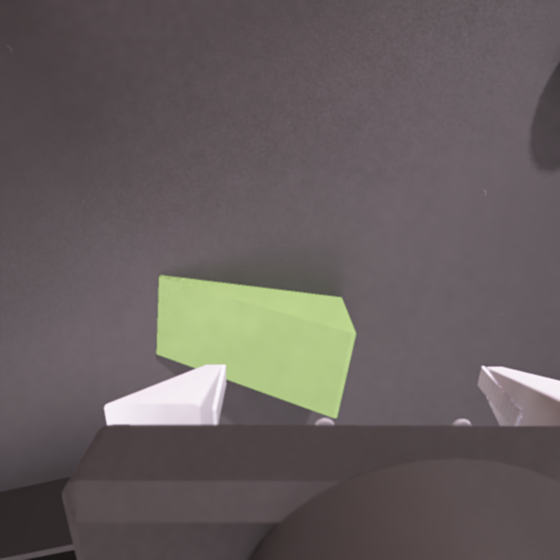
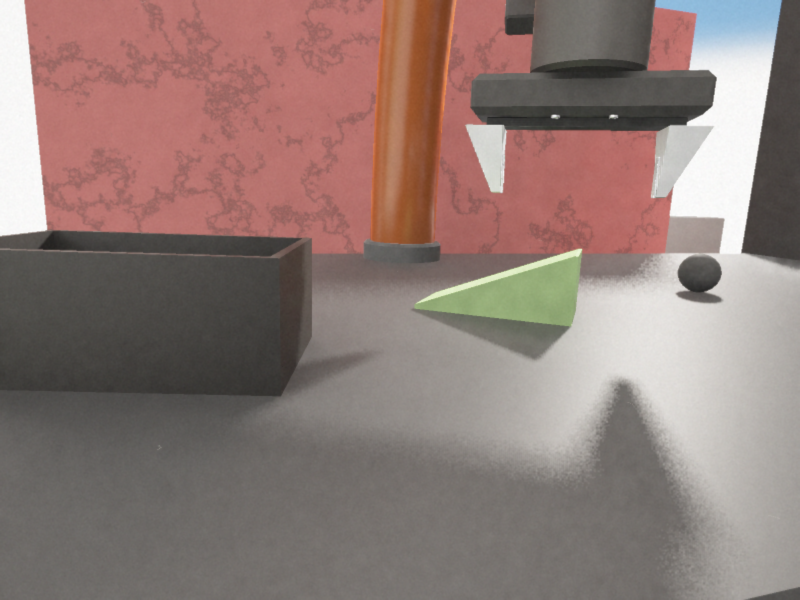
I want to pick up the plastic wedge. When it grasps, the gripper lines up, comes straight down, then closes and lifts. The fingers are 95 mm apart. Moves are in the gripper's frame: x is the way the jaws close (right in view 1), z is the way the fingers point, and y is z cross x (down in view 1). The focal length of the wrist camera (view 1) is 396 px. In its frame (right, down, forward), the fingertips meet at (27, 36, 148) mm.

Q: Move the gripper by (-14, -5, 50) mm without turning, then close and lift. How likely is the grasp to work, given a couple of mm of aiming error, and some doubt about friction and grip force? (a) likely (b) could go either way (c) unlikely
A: c

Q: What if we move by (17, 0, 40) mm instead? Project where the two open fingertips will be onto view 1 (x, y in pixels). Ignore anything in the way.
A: (272, 325) and (473, 326)

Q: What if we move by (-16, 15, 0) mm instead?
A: (186, 406) and (431, 407)

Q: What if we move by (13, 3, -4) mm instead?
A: (259, 387) and (517, 388)
